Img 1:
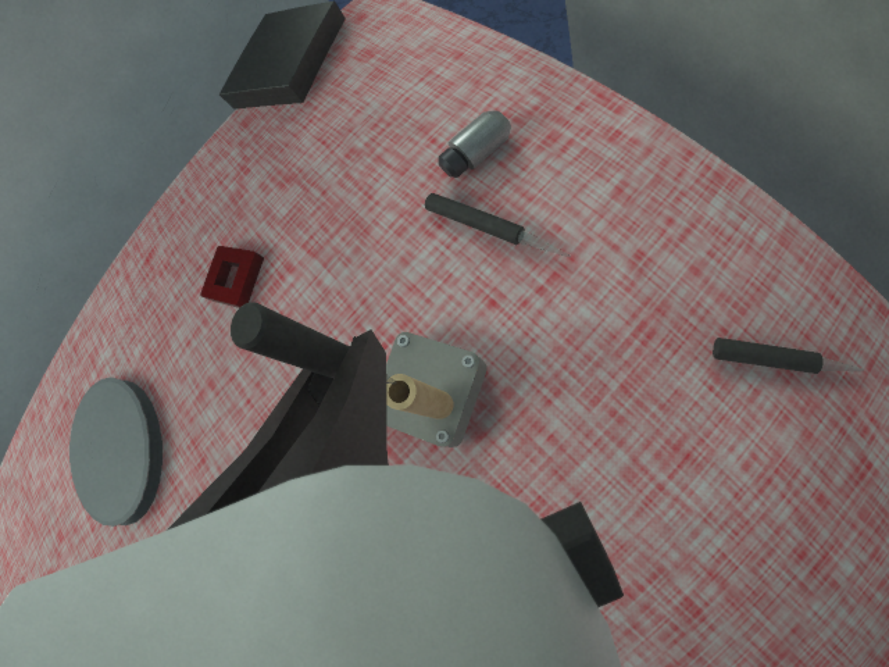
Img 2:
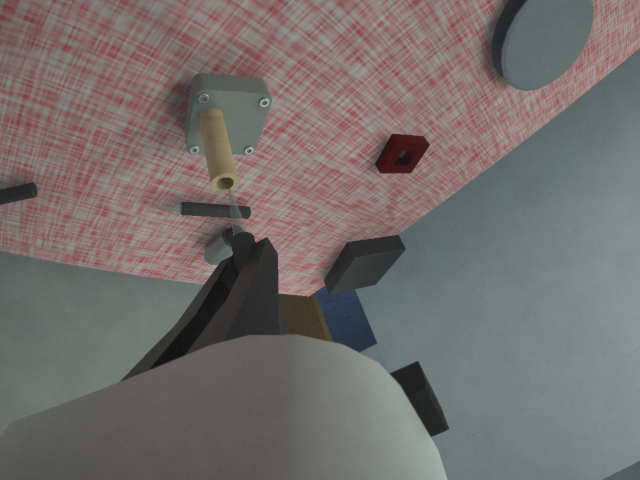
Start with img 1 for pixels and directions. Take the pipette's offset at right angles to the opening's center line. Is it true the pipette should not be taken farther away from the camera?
Yes

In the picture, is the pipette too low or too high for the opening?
It's too high in the picture.

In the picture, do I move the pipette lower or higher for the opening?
Move it lower in the picture.

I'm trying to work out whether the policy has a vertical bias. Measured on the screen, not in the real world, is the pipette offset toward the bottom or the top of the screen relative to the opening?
Top
